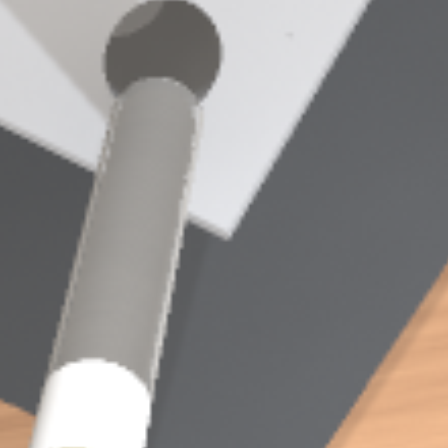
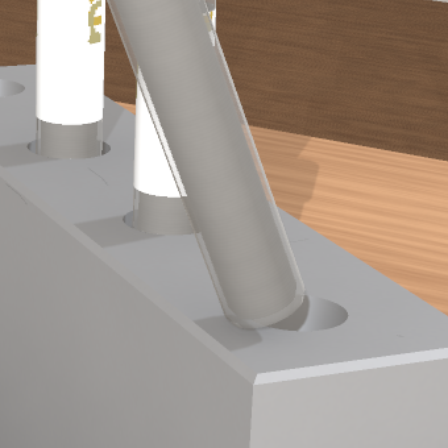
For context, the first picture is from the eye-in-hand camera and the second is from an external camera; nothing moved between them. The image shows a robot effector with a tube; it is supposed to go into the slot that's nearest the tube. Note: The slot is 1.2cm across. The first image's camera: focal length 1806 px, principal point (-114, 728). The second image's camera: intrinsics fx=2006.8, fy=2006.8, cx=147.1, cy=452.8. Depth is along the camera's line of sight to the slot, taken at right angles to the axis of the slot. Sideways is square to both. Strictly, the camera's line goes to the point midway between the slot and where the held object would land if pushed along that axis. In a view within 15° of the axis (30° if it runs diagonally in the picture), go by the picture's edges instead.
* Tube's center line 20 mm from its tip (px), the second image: (210, 150)
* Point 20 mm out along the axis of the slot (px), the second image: (306, 142)

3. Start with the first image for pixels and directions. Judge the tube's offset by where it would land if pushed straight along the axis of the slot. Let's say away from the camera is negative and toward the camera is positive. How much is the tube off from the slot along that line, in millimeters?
-4.1 mm
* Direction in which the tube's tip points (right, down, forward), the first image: [0.21, -0.76, 0.62]
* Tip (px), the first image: (158, 114)
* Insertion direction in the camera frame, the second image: [-0.03, 0.91, 0.41]
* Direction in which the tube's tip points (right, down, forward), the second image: [0.33, 0.81, 0.48]
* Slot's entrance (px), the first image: (162, 59)

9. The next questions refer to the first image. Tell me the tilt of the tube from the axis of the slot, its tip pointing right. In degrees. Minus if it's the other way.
+20.3
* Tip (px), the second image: (267, 308)
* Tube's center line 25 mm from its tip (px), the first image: (126, 260)
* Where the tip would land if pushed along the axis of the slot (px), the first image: (155, 110)
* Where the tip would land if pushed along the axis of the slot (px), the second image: (266, 322)

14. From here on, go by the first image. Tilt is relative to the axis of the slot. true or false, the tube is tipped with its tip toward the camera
true

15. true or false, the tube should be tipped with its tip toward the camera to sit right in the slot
false
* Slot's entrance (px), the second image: (295, 312)
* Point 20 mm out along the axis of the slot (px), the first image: (190, 107)
